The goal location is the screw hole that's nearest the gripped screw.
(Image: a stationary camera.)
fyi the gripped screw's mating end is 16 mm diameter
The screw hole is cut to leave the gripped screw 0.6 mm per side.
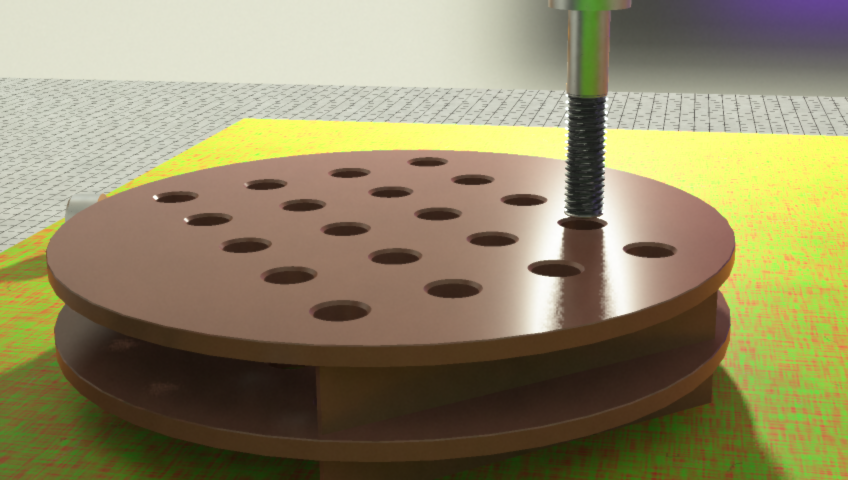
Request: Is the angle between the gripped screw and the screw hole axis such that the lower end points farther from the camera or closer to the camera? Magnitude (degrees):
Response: 0°
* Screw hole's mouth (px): (582, 223)
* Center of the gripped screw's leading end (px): (583, 213)
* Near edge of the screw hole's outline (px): (582, 229)
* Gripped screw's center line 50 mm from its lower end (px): (587, 86)
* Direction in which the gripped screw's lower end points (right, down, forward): [0.01, 0.96, 0.28]
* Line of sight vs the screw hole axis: 74°
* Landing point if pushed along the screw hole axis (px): (583, 223)
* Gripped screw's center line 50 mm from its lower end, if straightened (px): (586, 86)
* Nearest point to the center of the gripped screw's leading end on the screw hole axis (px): (582, 213)
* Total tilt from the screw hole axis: 0°
